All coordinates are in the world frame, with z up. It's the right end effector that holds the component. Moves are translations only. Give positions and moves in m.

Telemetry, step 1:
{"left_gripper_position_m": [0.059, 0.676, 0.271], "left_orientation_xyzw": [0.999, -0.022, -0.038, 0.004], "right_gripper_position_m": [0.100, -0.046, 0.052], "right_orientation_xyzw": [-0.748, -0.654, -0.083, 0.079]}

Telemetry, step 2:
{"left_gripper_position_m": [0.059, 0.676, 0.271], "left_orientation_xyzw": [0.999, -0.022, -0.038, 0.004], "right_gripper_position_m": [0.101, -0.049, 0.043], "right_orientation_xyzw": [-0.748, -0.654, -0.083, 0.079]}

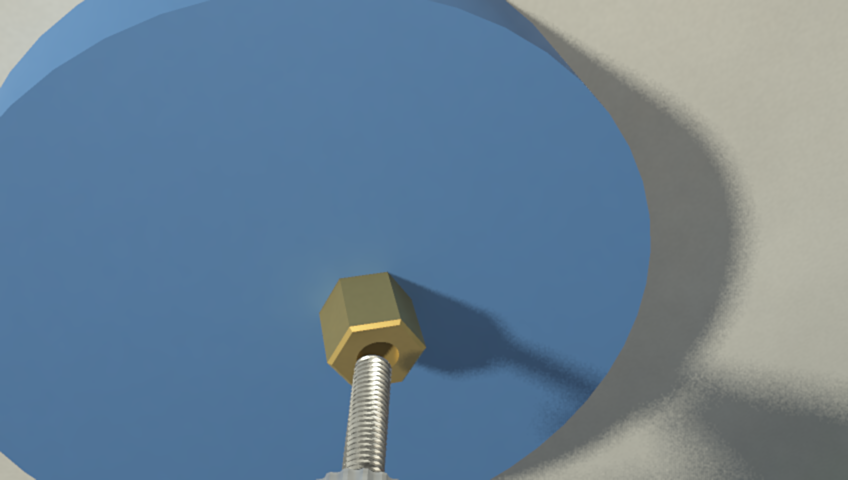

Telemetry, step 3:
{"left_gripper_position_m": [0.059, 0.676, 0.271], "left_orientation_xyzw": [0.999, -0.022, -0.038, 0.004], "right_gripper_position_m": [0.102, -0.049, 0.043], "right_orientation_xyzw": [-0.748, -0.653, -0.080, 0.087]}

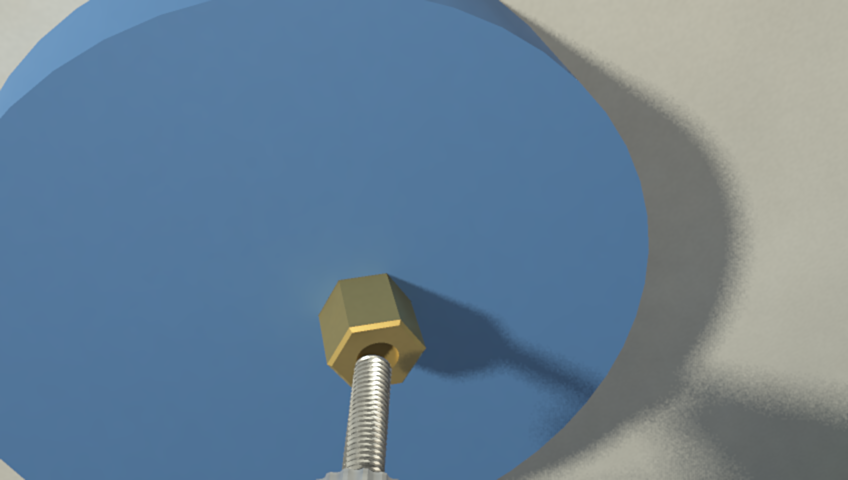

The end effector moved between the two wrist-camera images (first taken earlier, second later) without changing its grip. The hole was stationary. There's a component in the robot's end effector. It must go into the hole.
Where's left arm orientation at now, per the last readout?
[0.999, -0.022, -0.038, 0.004]

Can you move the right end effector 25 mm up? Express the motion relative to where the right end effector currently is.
[0.000, 0.000, 0.025]
